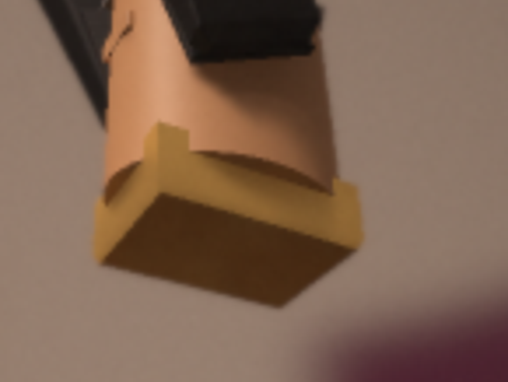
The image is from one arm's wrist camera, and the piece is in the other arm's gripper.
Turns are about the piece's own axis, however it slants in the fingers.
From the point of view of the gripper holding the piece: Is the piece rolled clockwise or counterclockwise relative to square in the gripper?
counterclockwise
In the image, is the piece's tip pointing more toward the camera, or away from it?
toward
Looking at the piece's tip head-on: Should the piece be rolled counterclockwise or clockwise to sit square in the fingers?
counterclockwise
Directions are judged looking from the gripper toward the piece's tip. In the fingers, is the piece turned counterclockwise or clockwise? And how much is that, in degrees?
counterclockwise, 12 degrees
